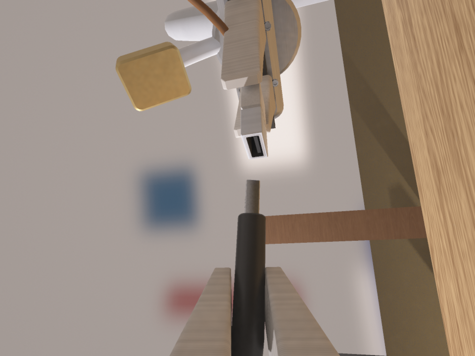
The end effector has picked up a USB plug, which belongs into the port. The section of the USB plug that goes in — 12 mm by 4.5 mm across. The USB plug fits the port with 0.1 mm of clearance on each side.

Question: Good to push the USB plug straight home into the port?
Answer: No. Tilt the USB plug's rear end 3.3 degrees to the right and 7.8 degrees toward the viewer, pivoting on its leading end. Twist it 13.5 degrees anticlockwise, as seen from its rear end. Shift the USB plug 1.5 mm to the right and 0.5 mm toward the viewer. Then push it straight in.
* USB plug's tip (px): [252, 186]
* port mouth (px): [255, 146]
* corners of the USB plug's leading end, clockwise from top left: [246, 179], [260, 179], [257, 193], [245, 192]
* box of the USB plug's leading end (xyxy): [245, 179, 260, 193]
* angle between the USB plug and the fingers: 41.4 degrees
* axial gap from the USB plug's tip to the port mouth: 17.4 mm
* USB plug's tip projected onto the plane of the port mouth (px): [251, 148]
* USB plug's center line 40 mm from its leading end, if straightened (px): [255, 316]
